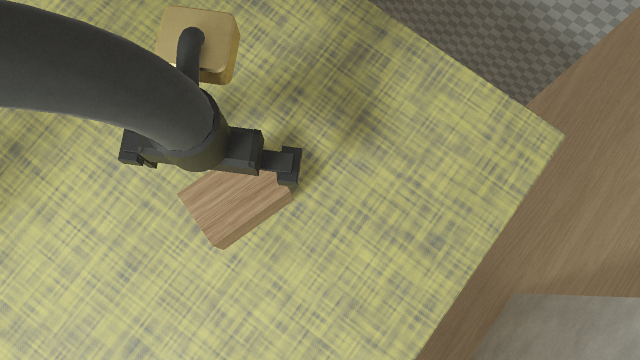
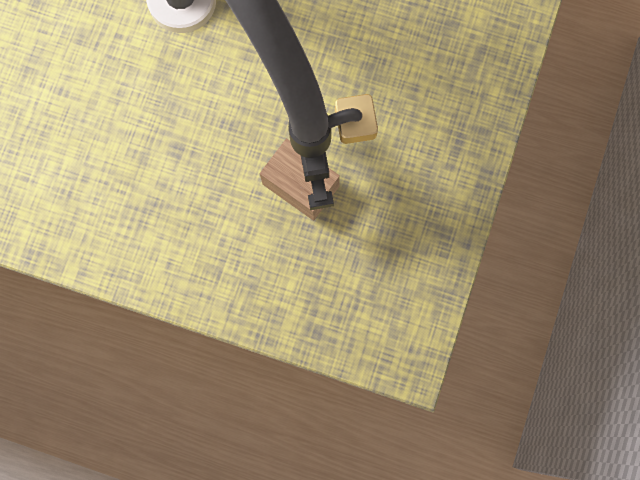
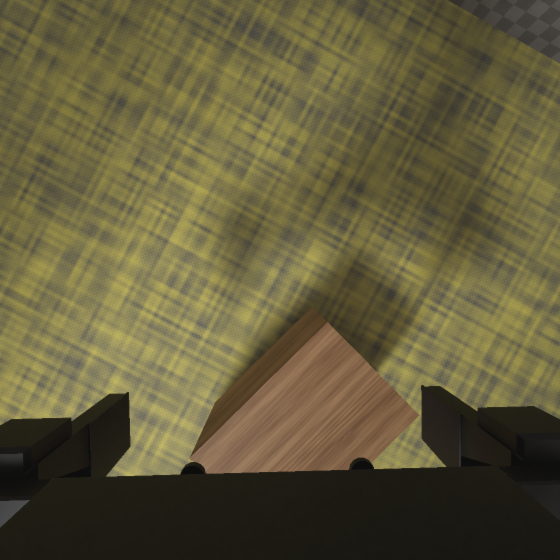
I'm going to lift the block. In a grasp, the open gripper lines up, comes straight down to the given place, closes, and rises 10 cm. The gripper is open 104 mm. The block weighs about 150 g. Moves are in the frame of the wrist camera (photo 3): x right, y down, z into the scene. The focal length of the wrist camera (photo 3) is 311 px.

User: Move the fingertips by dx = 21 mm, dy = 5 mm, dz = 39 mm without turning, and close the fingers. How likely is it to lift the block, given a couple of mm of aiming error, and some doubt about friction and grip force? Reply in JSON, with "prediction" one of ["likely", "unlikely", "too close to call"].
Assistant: {"prediction": "too close to call"}

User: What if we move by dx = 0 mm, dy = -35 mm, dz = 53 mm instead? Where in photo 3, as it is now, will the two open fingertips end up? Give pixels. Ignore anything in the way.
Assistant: (178, 306) and (376, 303)

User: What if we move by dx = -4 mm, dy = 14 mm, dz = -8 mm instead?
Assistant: (106, 474) and (420, 465)

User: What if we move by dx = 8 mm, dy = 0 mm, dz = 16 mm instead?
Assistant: (168, 401) and (422, 395)

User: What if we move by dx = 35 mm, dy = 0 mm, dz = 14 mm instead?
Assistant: (234, 403) and (490, 397)

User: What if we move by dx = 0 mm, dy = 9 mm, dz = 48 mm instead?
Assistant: (176, 394) and (379, 389)

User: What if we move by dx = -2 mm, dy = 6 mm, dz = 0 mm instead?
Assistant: (125, 435) and (416, 427)

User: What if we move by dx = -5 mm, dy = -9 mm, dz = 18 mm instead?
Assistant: (138, 376) and (388, 371)
